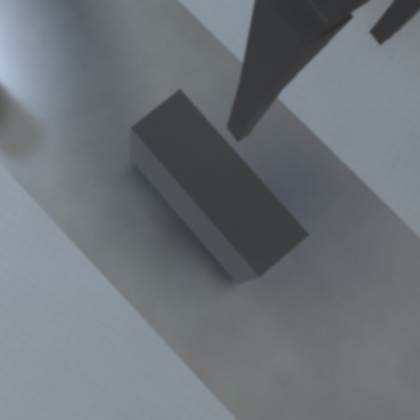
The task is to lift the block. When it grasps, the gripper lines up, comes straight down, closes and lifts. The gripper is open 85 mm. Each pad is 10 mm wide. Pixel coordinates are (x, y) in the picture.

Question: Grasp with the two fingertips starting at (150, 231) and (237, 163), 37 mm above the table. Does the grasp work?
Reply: Yes
